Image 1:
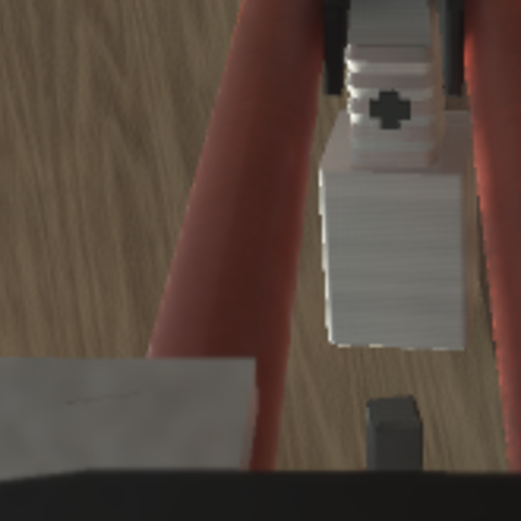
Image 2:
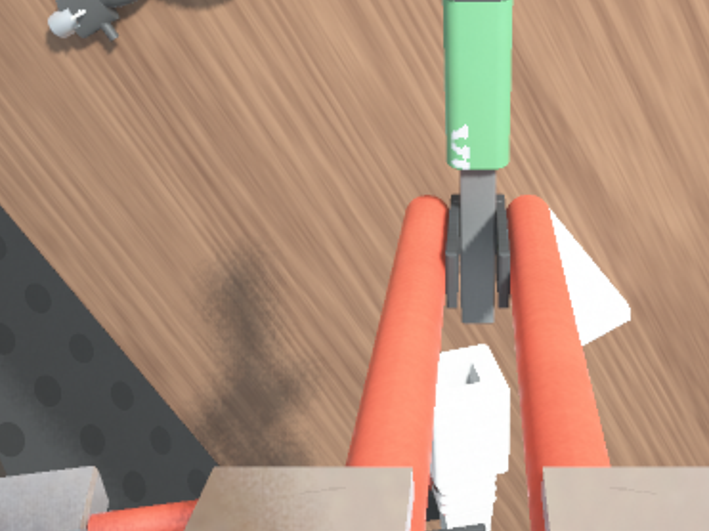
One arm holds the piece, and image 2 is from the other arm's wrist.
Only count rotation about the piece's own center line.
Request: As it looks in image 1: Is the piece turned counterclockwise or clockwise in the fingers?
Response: Clockwise
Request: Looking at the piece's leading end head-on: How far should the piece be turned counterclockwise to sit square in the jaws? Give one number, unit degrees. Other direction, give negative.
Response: -7
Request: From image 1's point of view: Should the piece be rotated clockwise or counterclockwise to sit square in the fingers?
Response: Counterclockwise
